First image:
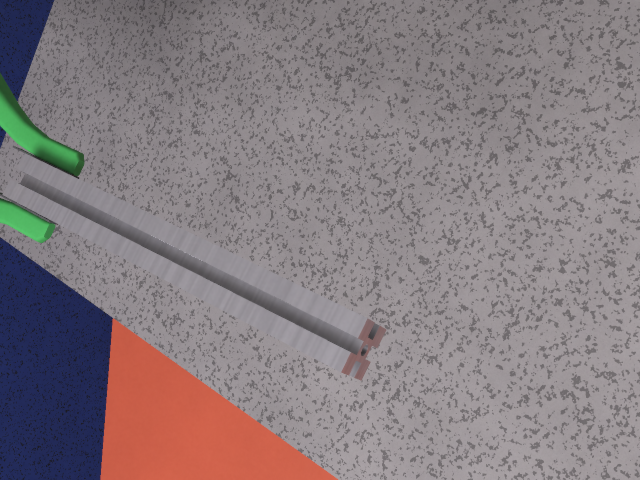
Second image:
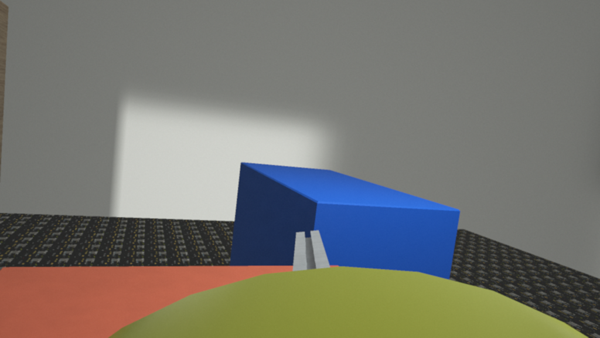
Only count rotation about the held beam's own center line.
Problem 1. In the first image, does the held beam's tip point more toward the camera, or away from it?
Toward
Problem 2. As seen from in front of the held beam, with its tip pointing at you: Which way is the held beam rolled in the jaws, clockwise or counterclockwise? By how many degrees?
5 degrees clockwise
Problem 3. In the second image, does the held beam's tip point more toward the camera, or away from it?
Away
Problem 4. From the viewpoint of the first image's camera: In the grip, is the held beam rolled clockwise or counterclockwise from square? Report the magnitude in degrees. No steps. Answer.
5 degrees clockwise
